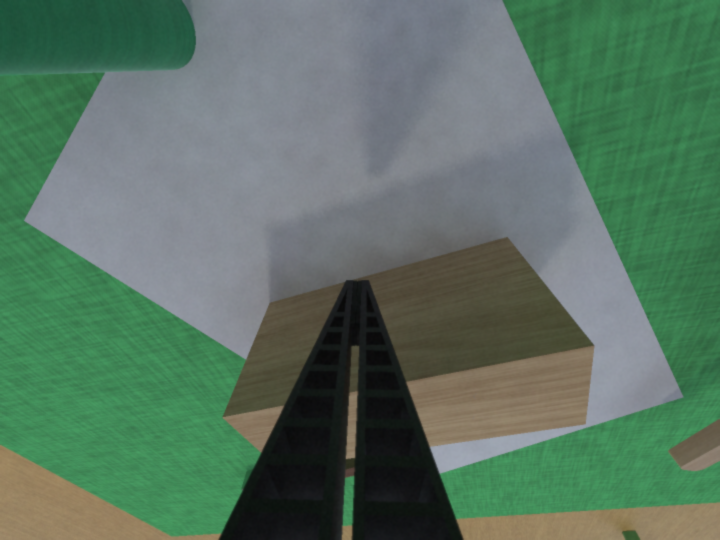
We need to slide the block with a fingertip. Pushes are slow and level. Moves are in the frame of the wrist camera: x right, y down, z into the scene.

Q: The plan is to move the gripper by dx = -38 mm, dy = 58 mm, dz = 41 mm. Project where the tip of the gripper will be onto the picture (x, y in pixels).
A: (298, 378)

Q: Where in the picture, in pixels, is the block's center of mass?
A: (394, 350)

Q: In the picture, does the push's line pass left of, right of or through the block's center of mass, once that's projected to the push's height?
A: Left of it

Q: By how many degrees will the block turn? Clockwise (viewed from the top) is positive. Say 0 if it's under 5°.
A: -18

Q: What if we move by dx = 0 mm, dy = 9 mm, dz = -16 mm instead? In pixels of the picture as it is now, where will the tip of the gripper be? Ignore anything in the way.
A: (357, 314)

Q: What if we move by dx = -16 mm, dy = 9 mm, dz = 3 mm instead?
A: (326, 309)

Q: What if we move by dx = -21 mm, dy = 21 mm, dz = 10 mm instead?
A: (318, 329)

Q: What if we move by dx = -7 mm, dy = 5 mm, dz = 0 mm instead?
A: (344, 301)
